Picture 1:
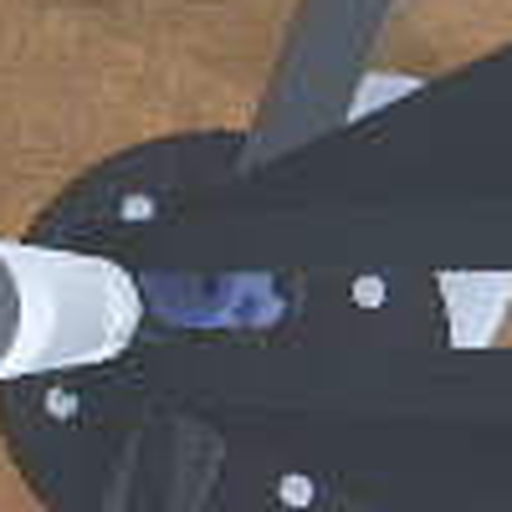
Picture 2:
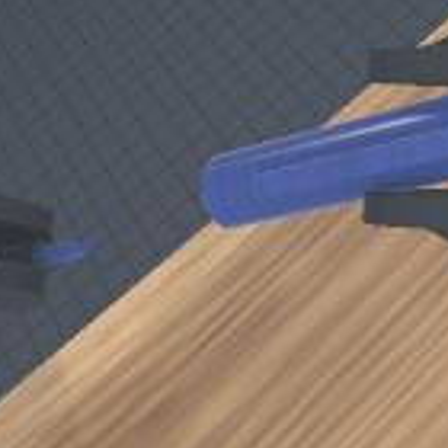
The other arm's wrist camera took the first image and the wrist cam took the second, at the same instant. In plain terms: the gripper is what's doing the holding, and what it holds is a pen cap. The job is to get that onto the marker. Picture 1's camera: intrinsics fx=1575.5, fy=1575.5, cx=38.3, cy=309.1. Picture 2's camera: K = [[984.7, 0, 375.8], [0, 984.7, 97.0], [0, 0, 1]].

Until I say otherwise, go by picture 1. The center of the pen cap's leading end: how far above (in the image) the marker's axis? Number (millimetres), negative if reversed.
3.3
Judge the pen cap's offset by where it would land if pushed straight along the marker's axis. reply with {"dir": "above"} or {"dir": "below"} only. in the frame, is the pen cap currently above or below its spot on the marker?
{"dir": "above"}
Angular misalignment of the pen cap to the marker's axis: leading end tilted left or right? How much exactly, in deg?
0 degrees
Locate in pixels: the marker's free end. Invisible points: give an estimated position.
(136, 309)
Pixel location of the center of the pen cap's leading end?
(186, 279)
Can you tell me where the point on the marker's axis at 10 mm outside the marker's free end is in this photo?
(153, 309)
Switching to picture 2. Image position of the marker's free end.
(86, 247)
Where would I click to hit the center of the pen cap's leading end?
(223, 192)
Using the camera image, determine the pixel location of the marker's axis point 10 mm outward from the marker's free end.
(135, 236)
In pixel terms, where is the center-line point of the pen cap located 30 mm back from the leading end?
(407, 147)
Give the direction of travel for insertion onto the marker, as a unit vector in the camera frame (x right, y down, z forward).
[-0.86, 0.23, 0.45]
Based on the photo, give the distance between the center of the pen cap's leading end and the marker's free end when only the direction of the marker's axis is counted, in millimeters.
27.5 mm
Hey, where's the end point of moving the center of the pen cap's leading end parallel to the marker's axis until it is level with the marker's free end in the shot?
(84, 225)
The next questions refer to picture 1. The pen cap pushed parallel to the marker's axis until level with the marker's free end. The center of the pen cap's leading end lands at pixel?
(148, 273)
